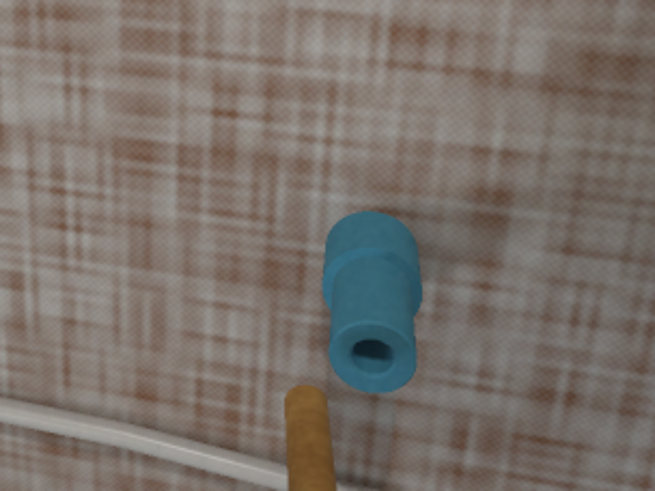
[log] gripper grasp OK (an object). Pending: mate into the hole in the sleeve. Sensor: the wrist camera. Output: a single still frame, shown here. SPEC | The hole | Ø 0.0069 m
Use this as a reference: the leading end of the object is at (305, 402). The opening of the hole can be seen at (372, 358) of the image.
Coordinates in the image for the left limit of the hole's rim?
(351, 356)
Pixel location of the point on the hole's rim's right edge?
(393, 361)
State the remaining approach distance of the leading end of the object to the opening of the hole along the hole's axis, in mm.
10.5 mm
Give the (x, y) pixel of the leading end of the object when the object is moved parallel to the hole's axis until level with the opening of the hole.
(310, 353)
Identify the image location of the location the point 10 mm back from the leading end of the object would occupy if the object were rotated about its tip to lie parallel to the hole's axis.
(300, 456)
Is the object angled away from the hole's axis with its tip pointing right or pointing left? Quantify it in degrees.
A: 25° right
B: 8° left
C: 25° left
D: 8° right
B
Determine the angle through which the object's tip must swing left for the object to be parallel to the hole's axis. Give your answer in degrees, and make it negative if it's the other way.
-8
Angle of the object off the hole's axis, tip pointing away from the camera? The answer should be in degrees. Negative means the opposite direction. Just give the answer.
-2
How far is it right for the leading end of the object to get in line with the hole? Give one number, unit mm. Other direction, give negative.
10.3
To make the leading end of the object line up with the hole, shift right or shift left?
right
